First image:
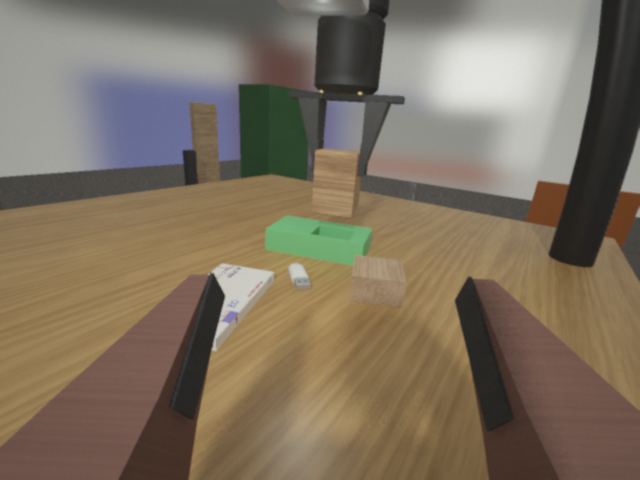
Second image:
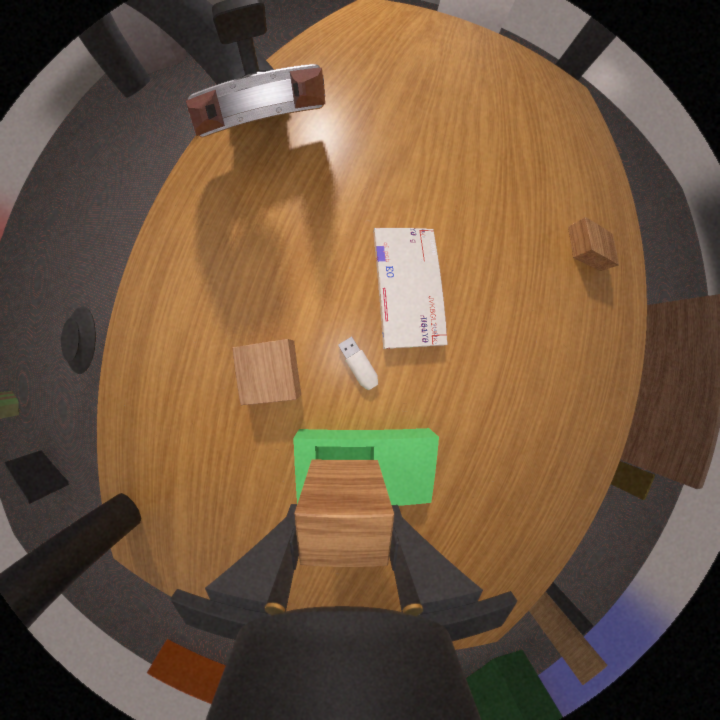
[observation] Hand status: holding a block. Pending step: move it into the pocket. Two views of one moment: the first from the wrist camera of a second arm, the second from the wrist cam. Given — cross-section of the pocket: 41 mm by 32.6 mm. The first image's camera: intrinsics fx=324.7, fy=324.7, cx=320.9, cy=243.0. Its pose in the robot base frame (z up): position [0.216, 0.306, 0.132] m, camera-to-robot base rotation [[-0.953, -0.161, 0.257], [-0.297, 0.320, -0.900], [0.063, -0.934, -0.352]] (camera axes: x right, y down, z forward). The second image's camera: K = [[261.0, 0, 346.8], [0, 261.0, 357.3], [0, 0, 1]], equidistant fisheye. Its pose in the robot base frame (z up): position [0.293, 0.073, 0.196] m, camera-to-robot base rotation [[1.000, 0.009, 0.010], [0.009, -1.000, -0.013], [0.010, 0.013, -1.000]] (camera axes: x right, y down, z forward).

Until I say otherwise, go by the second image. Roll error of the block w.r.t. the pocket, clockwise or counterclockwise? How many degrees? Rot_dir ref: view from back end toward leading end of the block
0°
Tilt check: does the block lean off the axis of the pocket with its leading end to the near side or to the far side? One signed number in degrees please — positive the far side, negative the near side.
0
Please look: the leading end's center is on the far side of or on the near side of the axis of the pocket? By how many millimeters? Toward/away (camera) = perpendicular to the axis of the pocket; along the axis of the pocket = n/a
0.1 mm to the near side
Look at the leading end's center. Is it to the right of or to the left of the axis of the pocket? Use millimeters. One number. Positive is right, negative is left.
0.0
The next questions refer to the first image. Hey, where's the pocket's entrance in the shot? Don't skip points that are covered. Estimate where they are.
[333, 232]
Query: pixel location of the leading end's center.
[335, 211]
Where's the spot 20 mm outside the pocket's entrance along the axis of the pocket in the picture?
[335, 214]
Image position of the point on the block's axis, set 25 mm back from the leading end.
[337, 187]
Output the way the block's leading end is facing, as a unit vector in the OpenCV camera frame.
[-0.07, 0.93, 0.35]
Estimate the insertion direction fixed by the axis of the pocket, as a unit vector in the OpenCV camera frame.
[-0.06, 0.93, 0.35]
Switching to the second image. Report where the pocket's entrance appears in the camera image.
[344, 467]
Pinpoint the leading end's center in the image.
[344, 482]
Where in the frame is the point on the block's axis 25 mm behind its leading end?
[344, 503]
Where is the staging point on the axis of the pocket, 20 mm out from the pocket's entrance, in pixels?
[344, 480]
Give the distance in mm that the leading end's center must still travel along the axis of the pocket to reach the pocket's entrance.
22.5 mm
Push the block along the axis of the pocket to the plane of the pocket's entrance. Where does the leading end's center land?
[344, 467]
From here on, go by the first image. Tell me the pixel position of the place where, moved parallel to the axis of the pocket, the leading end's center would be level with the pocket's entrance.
[333, 232]
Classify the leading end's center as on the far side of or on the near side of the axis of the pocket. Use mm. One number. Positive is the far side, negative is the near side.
-0.1
